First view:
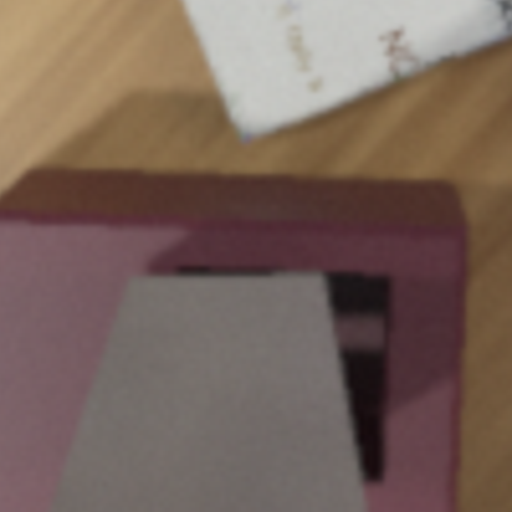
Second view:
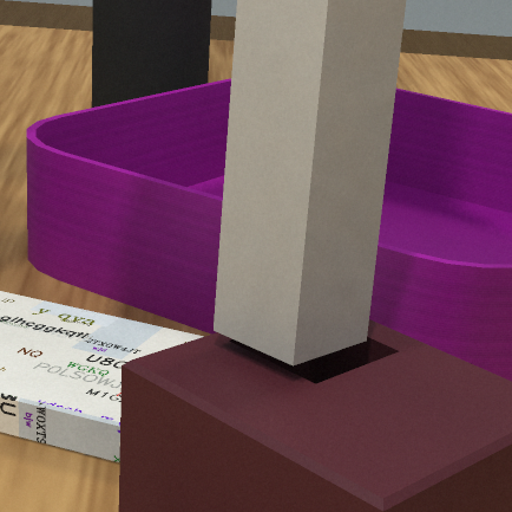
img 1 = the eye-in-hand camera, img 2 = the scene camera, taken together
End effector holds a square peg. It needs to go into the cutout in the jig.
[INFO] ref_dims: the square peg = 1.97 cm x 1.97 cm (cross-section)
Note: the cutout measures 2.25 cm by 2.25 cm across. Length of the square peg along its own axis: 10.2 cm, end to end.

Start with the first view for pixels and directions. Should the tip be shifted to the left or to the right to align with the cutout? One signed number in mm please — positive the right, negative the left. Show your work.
Tip at (227, 370), cutout at (281, 376)
Gap along the axis ≈ 3.1 mm
Pushed straight in, it lands at (229, 363)
Its miss has a component of 51.7 px to the left
Scale that way ≈ 9.59 px/mm
Offset = 51.7 / 9.59 = 5.4 mm
Answer: 5.4
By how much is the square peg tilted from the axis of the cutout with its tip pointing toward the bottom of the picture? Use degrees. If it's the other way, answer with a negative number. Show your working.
Tip at (227, 370)
50 mm back along its center line: (220, 489)
If it were straight, that would be at (193, 498)
The difference has a component of 8.7 px toward the top of the picture
At about 11.89 px/mm, that's 8.7 / 11.89 = 0.7 mm
Its back end leans asin(0.7 / 50) = 1° that way, so its tip points toward the bottom of the picture
Answer: 1
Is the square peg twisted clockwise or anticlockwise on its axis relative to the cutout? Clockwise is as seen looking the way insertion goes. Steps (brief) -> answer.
Across its tip, its midline runs from (131, 370) to (323, 369)
Matched to the cutout, that would run from (131, 367) to (323, 372)
So it's rolled about 2° anticlockwise
Answer: Anticlockwise
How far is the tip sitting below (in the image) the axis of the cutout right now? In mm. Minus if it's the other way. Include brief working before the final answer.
Tip at (227, 370), cutout at (281, 376)
Gap along the axis ≈ 3.1 mm
Pushed straight in, it lands at (229, 363)
Its miss has a component of 12.2 px toward the top of the picture
Scale that way ≈ 9.39 px/mm
Offset = 12.2 / 9.39 = 1.3 mm
Answer: -1.3
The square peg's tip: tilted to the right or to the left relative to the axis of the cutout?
Left
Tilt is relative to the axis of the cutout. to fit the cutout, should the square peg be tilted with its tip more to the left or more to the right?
right
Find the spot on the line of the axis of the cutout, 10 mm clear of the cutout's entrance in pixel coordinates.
(277, 397)
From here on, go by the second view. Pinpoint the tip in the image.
(290, 335)
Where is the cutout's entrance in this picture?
(314, 346)
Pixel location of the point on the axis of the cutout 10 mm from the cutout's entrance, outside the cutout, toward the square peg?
(318, 295)
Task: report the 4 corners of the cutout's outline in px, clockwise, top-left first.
(228, 340), (313, 312), (399, 351), (315, 384)
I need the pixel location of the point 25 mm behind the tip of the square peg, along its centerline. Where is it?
(303, 202)
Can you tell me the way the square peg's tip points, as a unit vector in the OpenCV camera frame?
[-0.11, 0.94, 0.32]
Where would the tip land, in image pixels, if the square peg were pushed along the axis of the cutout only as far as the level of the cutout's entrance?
(289, 351)
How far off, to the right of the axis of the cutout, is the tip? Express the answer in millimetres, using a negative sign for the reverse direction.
-4.5
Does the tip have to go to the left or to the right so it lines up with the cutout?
Right
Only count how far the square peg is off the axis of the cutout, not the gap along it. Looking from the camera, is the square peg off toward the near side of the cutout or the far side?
Near side
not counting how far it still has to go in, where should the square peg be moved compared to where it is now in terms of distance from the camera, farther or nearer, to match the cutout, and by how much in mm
farther, 3.2 mm
